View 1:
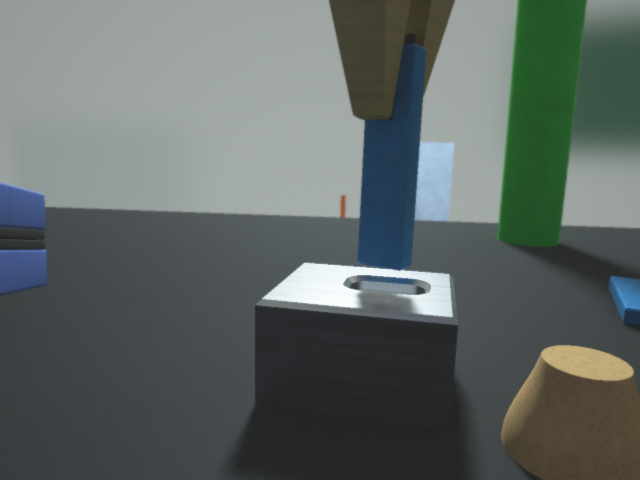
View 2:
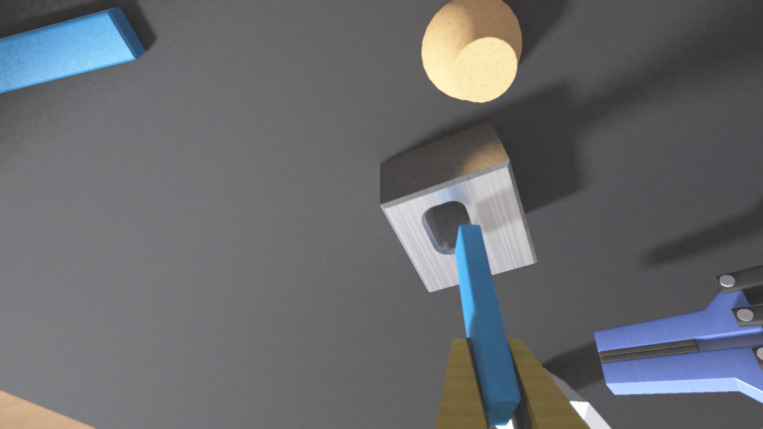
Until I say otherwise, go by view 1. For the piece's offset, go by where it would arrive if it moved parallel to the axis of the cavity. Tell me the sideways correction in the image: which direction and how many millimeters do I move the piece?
Right, 1.2 mm
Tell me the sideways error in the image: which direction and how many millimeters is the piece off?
Left, 1.2 mm
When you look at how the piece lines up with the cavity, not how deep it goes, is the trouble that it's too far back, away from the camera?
No
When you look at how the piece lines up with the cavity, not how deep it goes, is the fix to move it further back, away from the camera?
Yes
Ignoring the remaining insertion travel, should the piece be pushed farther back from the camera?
Yes.
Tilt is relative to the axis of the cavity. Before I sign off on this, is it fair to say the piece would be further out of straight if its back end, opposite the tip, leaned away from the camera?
Yes
